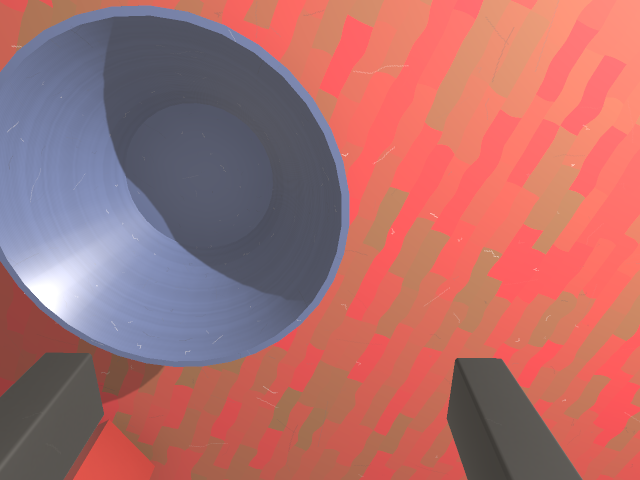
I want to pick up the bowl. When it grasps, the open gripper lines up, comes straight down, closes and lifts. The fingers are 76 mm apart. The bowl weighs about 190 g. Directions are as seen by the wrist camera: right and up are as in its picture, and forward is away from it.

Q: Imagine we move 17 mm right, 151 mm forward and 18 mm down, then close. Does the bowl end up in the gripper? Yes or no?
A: No
